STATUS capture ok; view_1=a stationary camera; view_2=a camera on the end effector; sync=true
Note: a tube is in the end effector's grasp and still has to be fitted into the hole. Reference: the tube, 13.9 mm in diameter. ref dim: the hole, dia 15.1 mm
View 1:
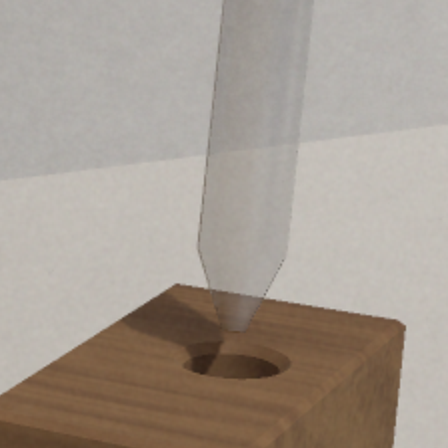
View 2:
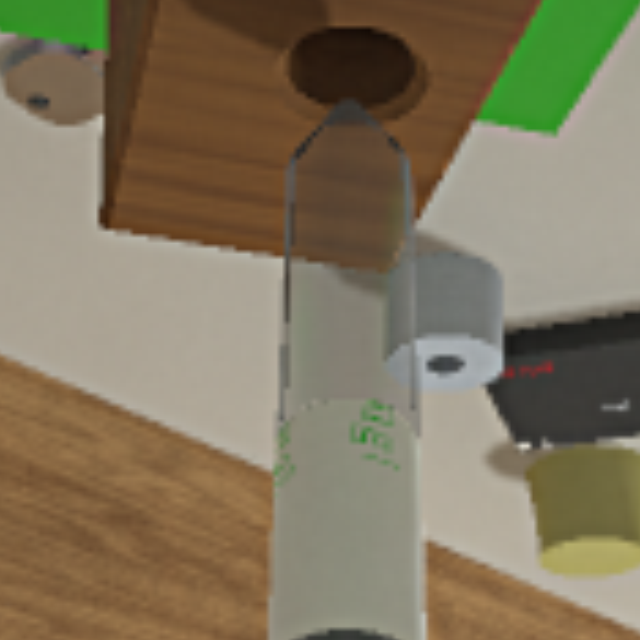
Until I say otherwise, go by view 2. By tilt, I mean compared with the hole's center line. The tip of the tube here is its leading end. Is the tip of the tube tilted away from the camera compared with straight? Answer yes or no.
yes
